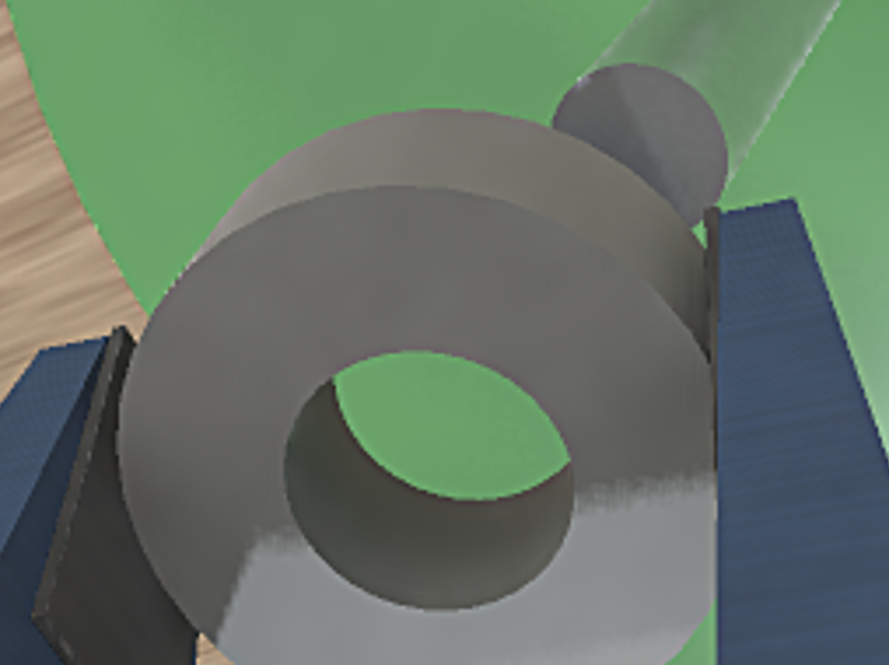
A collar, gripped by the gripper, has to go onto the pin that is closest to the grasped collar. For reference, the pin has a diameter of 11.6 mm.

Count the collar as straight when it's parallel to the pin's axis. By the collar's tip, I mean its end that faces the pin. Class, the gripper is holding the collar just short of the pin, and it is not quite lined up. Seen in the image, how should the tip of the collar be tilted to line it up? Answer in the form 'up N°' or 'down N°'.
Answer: up 2°
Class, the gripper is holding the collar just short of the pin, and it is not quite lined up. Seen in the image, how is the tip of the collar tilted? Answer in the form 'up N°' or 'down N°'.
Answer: down 2°
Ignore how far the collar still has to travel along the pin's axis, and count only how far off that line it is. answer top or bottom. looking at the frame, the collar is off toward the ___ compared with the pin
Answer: bottom
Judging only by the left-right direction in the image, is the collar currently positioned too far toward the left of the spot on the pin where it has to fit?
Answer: Yes
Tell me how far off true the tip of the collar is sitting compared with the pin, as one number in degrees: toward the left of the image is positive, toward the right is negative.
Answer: 11°
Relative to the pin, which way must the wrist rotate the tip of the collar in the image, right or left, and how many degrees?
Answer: Right, 11 degrees
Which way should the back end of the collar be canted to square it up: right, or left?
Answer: It should be canted left.
